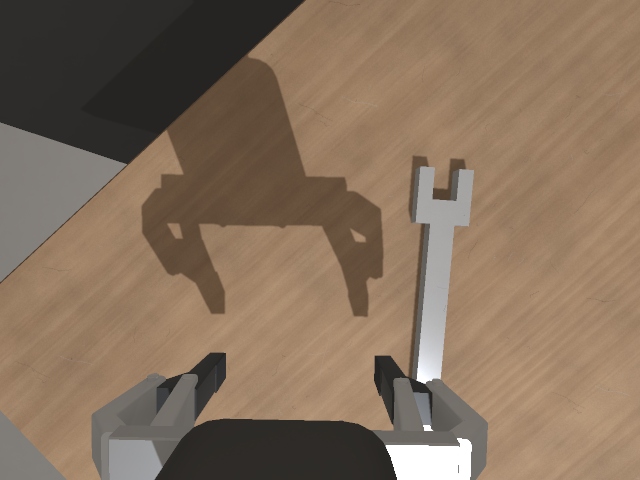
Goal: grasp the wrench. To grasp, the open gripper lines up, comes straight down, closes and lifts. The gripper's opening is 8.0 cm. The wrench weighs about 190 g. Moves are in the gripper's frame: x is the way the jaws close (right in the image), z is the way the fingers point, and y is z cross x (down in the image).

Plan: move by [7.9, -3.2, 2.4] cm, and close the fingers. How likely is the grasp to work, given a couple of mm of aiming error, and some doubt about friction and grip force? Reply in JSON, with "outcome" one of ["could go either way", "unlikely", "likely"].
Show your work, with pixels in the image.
Open fingertips: [366, 298] and [496, 300]
Their height above the table: 0.5 cm
Way in: clear.
The fingers overlap it by 0.4 cm from their tips.
Width at the pads: 1.4 cm
Once gripped, the pads press on it head-on.
Weight: about 190 g
Center of mass: [432, 298], 0.1 cm horizontally from the middle of where it's gripped
The pads can hold that.
Answer: {"outcome": "likely"}

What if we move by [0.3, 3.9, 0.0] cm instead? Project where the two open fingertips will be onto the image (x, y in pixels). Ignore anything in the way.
[231, 436] and [378, 438]

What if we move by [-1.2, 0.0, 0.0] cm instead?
[203, 364] and [351, 367]

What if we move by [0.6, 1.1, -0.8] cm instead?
[233, 394] and [389, 397]

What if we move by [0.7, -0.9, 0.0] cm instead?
[238, 349] and [387, 352]
